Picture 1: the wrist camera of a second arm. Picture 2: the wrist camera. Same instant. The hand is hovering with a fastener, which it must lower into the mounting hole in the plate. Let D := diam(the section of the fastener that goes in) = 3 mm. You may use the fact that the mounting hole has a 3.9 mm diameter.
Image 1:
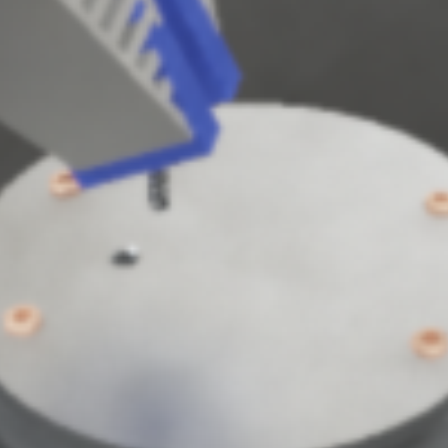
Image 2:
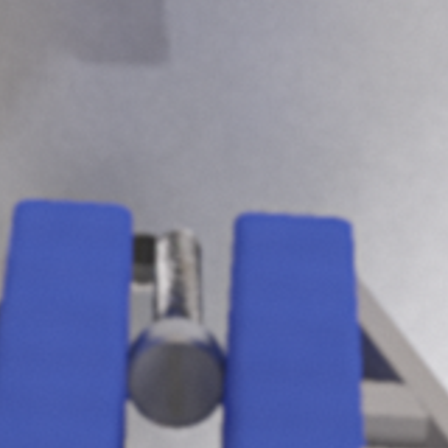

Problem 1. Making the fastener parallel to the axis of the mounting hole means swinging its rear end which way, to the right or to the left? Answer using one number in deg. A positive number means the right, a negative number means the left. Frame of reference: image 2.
-1

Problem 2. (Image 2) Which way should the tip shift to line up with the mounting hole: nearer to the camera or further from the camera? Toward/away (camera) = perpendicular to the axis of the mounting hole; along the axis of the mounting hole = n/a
Further
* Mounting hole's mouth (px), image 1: (124, 257)
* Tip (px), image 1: (160, 206)
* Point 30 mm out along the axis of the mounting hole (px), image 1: (112, 79)
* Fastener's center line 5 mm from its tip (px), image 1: (158, 176)
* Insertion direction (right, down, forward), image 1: [-0.01, 0.84, 0.55]
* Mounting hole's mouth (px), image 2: (142, 261)
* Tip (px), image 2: (178, 249)
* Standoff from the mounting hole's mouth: 11.7 mm
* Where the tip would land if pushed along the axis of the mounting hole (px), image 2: (182, 179)
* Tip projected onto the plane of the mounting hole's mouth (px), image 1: (163, 273)

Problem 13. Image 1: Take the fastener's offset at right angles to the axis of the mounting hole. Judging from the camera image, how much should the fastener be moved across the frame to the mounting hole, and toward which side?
5.3 mm toward the left

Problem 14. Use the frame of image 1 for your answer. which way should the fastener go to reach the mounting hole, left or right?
left
